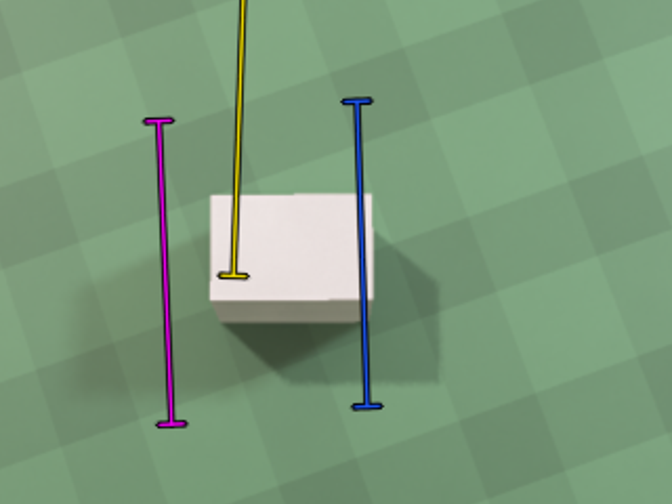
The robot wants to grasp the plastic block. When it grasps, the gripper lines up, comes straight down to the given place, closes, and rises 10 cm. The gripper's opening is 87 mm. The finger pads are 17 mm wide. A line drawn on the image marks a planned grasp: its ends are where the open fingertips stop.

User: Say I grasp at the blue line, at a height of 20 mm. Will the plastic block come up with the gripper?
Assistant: Yes
